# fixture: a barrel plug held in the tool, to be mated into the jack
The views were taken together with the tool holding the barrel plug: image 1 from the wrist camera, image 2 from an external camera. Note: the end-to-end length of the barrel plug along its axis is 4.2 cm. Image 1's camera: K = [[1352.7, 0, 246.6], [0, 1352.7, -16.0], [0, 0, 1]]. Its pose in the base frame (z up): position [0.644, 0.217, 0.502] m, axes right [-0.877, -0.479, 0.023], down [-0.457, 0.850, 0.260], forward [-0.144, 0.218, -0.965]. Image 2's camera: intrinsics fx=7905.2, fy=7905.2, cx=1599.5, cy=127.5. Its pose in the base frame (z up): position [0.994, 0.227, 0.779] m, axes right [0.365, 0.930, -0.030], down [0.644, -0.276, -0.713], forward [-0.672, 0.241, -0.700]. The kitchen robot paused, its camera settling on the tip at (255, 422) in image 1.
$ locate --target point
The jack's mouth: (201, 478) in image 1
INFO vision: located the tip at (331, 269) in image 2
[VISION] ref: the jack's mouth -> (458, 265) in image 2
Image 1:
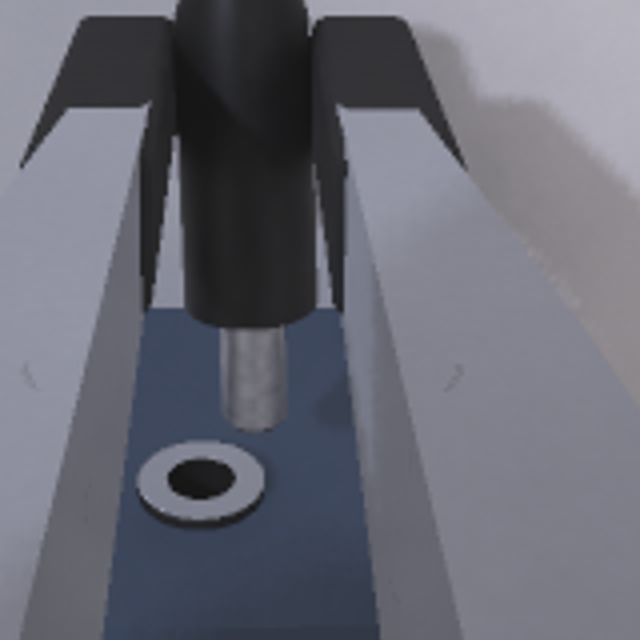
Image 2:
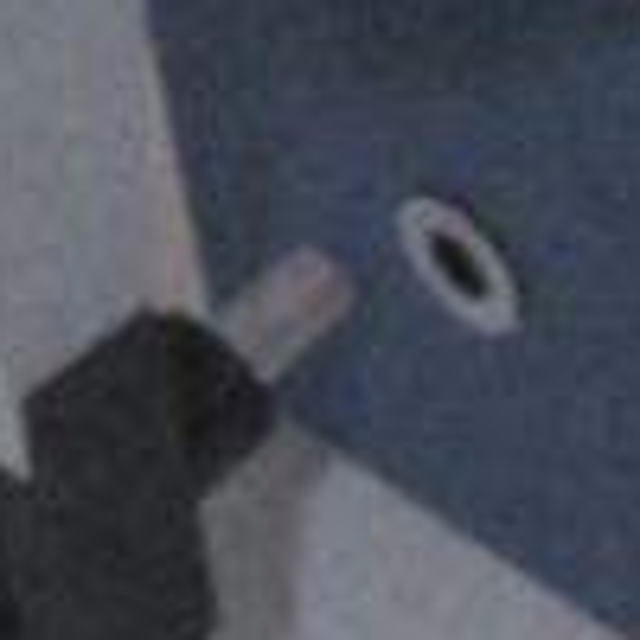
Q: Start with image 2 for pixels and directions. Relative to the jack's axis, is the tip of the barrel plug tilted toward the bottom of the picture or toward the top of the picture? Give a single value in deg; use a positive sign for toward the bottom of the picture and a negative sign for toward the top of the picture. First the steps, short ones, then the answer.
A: Tip at (331, 269)
10 mm back along its center line: (228, 363)
If it were straight, that would be at (222, 353)
The difference has a component of 12.0 px toward the bottom of the picture
At about 14.98 px/mm, that's 12.0 / 14.98 = 0.8 mm
Its rear end leans asin(0.8 / 10) = 5° that way, so its tip points toward the top of the picture
=> -5
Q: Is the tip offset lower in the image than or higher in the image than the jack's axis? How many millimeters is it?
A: Higher, 5.0 mm
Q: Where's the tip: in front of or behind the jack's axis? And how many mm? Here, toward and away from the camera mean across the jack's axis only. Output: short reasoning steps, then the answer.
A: Image 2: tip at (331, 269), jack at (458, 265)
Image 1: tip at (255, 422), jack at (201, 478)
Let g be the gap along the axis, d the offset away from image 2's camera, and s the offset downward in image 2
s ≈ -5.0 mm
In image 2 it looks 6.9 mm out along the axis: 0.91 g + 0.42 d = 6.9
In image 1 it looks 4.7 mm across the axis (right is positive): 0.65 d - 0.76 s = 4.7
Solving: g = 6.9 mm, d = 1.4 mm
=> Behind, 1.4 mm
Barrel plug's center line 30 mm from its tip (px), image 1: (243, 83)
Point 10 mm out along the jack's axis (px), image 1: (200, 378)
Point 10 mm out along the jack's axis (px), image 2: (351, 348)
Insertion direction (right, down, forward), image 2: [0.64, -0.55, 0.53]
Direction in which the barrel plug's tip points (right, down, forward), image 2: [0.61, -0.62, 0.49]
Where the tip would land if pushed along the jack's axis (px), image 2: (406, 212)
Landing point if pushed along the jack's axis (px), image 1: (254, 493)
